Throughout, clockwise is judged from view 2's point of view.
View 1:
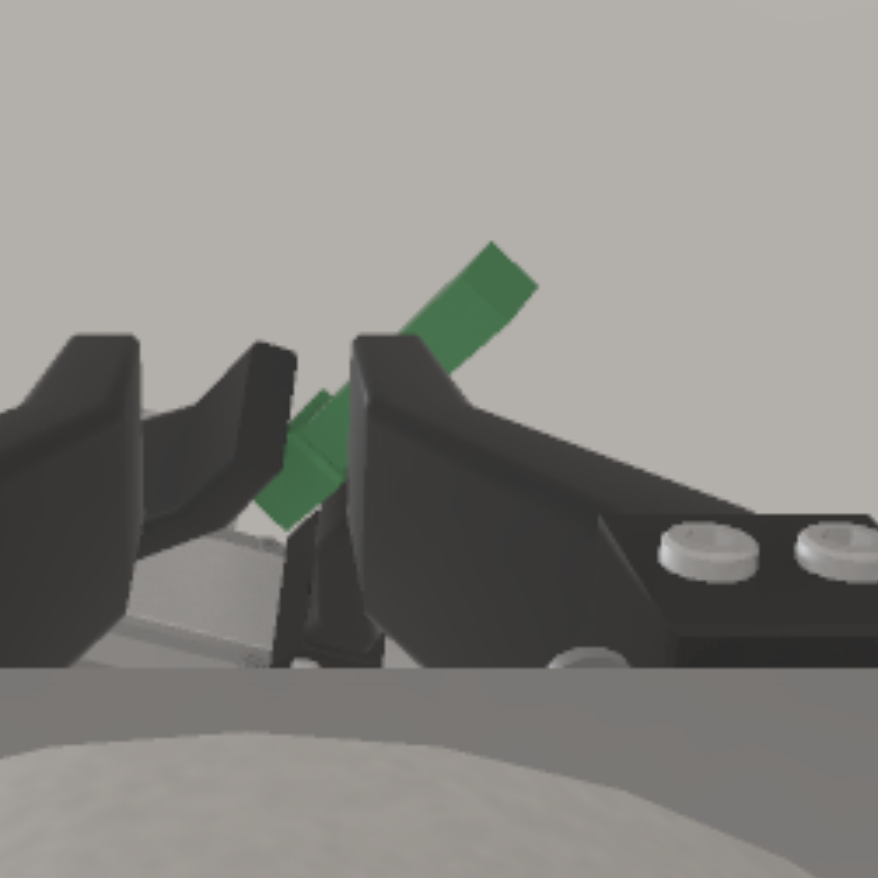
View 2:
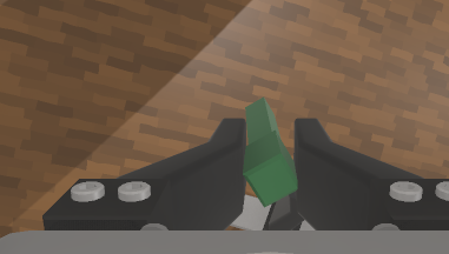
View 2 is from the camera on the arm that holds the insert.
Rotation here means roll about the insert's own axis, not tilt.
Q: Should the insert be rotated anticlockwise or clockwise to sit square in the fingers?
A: clockwise
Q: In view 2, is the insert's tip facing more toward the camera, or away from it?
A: away
